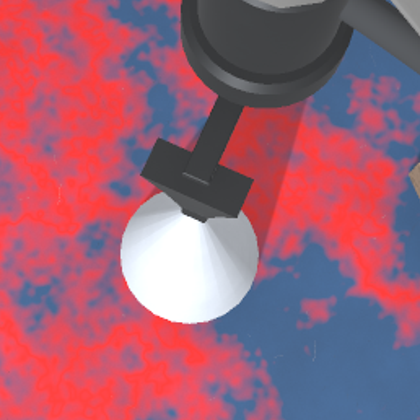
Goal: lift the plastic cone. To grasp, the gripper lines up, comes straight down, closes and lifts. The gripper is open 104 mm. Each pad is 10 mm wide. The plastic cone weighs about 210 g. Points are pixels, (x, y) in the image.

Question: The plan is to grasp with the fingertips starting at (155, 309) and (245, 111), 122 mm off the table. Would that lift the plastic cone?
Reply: Yes.
